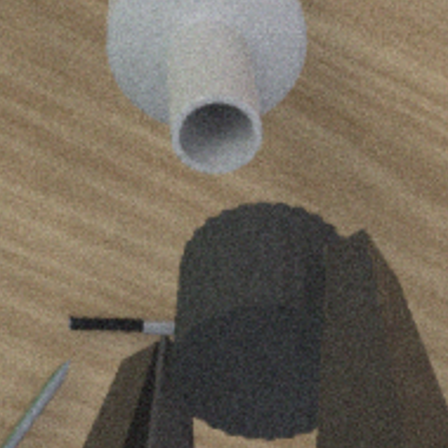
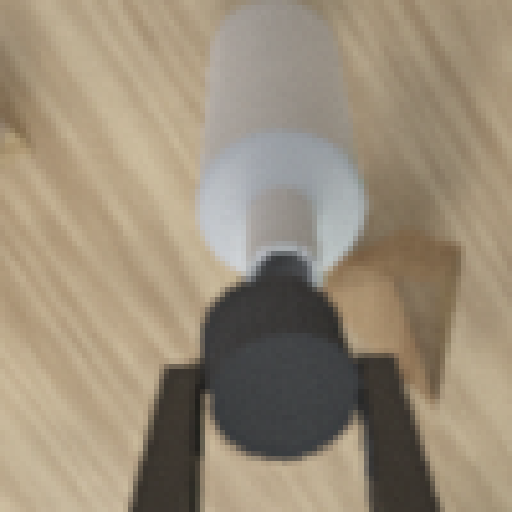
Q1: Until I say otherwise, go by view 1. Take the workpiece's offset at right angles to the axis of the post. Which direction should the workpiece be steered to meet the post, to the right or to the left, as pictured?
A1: It should be steered to the left.

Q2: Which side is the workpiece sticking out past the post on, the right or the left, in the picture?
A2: right

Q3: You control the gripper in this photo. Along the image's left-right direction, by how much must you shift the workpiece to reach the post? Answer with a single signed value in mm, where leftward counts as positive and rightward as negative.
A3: +4 mm

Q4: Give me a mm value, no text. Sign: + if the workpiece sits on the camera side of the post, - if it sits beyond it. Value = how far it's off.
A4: -3

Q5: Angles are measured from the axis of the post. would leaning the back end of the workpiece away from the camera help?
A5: no

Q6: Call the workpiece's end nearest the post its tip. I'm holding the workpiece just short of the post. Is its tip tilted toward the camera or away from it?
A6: Toward the camera.

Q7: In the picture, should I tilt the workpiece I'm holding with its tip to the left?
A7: Yes

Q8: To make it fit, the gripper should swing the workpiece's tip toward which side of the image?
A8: Left

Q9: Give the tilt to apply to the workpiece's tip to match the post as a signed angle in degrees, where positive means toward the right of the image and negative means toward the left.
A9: -5°
